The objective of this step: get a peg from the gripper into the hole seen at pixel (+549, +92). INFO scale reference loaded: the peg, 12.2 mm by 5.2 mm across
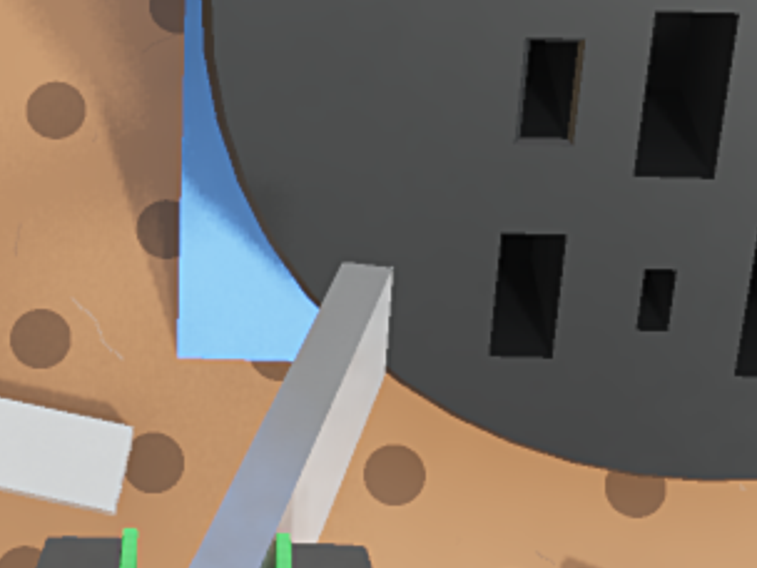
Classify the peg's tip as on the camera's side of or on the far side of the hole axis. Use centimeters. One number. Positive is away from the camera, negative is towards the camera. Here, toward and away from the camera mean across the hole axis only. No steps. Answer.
0.21
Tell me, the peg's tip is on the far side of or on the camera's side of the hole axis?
Far side
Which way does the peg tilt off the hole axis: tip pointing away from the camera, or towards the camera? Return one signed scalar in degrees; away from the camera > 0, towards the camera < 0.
11
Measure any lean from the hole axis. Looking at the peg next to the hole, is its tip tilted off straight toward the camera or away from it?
Its tip is tilted off away from the camera.
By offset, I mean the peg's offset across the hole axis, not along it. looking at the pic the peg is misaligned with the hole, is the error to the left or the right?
to the left
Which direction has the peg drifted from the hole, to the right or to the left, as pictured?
It has drifted to the left.
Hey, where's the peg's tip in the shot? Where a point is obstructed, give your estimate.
(363, 319)
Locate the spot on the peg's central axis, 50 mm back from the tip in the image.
(267, 532)
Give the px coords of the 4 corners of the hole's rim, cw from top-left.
(530, 42), (579, 43), (568, 141), (520, 140)
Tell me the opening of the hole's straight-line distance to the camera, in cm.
28.0 cm
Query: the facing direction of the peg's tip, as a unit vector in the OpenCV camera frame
[0.22, -0.37, 0.90]
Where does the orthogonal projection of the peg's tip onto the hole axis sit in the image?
(593, 263)
